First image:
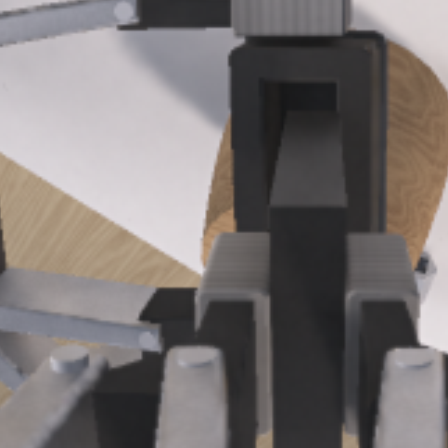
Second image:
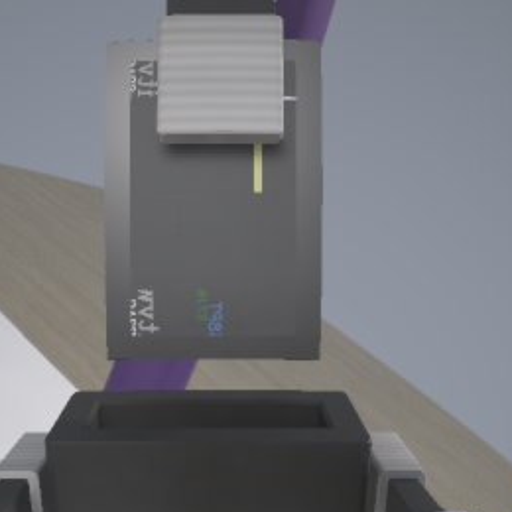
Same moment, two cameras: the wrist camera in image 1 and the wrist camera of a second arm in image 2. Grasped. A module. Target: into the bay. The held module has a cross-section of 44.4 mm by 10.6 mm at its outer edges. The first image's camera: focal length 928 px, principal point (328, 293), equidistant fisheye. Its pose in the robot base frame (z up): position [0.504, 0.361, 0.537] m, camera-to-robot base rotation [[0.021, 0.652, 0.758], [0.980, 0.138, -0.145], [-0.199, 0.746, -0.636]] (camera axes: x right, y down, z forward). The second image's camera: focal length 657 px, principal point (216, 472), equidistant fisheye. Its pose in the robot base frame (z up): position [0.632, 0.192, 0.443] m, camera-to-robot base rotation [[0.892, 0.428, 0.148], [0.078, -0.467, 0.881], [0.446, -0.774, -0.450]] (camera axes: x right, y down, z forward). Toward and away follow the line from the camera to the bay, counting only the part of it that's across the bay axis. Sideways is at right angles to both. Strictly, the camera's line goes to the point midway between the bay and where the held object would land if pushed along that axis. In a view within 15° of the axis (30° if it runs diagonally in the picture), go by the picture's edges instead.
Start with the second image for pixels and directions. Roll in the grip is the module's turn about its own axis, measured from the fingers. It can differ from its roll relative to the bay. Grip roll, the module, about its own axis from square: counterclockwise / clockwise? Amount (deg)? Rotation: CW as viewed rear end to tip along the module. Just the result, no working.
0 degrees

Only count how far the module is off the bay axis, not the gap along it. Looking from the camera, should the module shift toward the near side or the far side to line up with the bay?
Near side

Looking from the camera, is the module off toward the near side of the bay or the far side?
Far side
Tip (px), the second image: (213, 356)

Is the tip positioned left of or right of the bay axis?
Right

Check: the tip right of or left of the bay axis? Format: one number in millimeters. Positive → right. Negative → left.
1.2
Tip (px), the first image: (312, 211)
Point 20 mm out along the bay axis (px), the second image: (208, 321)
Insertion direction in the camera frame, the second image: [0.00, 0.90, 0.43]
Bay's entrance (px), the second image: (208, 412)
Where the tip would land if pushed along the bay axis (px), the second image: (213, 405)
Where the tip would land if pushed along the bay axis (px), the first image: (320, 196)
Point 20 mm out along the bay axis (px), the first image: (283, 218)
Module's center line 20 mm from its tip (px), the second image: (213, 263)
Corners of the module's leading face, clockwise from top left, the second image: (107, 360), (115, 354), (313, 354), (320, 360)

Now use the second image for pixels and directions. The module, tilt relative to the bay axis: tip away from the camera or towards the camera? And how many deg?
9 degrees towards
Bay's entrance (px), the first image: (300, 191)
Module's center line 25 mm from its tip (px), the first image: (311, 251)

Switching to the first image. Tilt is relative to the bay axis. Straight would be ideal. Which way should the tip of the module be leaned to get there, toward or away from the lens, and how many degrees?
Toward the lens, 5°

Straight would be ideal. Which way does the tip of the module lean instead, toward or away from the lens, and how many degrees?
Away from the lens, 5°
